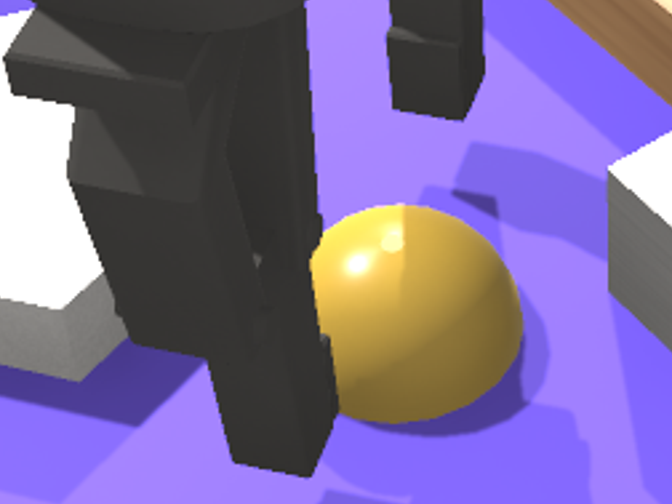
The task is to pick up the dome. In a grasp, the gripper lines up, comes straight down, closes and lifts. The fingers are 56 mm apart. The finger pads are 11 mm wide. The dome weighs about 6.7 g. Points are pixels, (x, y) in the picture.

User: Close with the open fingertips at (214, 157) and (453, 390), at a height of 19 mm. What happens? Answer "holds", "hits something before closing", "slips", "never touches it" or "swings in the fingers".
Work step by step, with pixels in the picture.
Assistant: Way in: clear.
Between the pads: nothing. They close 2 mm short of it.
Answer: never touches it
